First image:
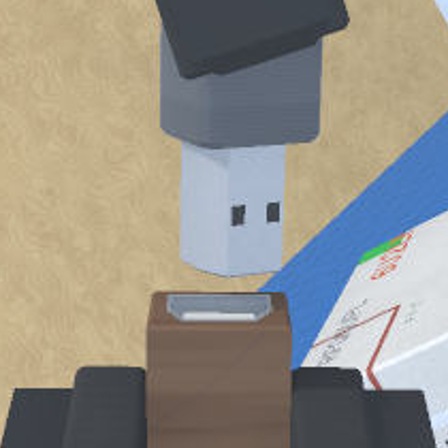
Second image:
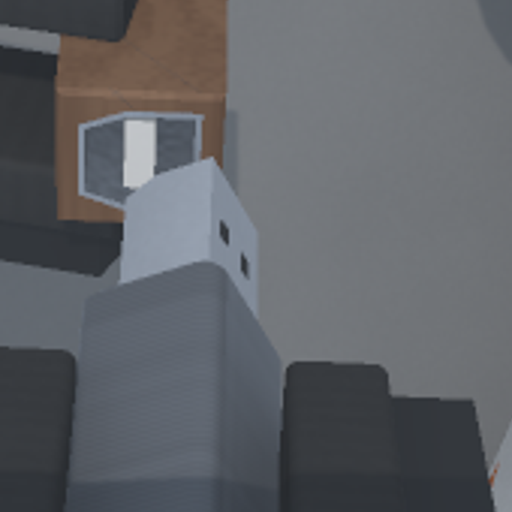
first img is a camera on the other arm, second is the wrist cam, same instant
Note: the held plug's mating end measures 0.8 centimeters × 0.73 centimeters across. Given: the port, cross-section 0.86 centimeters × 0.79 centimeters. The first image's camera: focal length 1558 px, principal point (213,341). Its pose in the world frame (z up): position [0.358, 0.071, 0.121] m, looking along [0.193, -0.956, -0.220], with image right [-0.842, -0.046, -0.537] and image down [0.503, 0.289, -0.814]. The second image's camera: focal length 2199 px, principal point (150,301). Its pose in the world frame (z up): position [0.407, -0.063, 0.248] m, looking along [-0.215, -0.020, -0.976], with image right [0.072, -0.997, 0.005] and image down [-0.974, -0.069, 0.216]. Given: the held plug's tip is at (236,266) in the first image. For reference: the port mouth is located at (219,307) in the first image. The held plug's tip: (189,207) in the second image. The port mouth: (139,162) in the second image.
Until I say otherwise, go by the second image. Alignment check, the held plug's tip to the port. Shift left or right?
left
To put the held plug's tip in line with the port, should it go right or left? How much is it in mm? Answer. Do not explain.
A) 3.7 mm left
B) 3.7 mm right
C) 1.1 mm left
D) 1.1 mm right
A
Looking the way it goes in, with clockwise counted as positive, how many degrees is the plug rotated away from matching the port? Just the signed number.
-26
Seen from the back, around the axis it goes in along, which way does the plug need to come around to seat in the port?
Clockwise
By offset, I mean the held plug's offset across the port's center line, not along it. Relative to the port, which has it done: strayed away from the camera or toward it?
away
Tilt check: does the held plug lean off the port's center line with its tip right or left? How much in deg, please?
0°
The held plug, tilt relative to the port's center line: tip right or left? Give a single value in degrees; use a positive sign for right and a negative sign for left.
0
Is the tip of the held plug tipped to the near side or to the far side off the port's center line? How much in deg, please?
near side, 1°
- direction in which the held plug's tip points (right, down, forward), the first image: [-0.02, 0.95, 0.30]
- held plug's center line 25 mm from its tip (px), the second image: (176,478)
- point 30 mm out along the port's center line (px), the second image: (120,481)
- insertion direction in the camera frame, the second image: [0.03, -0.71, 0.71]
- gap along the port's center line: 2.9 mm
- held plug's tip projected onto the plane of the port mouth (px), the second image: (189,180)
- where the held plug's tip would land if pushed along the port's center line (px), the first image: (235,297)
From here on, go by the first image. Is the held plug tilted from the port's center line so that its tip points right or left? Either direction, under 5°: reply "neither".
neither
